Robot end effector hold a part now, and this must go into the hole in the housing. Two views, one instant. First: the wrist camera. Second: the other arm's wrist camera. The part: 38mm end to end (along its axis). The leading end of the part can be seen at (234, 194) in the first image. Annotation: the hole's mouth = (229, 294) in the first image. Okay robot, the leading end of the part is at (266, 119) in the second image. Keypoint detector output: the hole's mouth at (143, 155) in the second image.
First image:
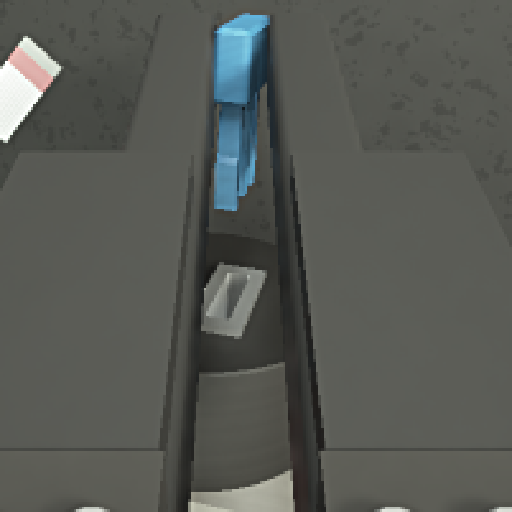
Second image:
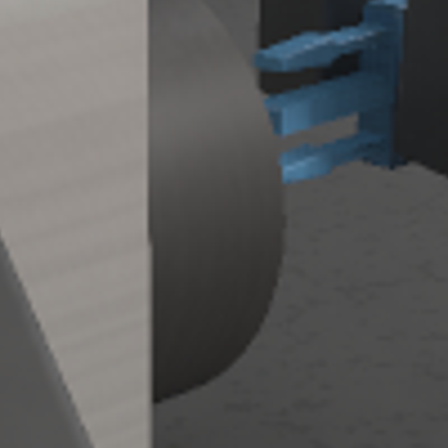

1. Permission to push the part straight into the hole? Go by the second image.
Yes. It's lined up and straight, so guide it straight in.

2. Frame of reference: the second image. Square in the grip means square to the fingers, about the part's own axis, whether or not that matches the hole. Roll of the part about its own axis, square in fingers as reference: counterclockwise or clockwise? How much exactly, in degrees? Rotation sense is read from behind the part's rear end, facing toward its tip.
13° clockwise
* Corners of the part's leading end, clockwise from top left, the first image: (233, 179), (253, 181), (235, 211), (213, 207)
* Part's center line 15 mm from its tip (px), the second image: (340, 97)
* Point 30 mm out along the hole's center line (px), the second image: (300, 109)
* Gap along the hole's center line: 23.2 mm
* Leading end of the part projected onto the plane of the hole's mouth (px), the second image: (143, 155)
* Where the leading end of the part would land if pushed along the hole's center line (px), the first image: (228, 294)
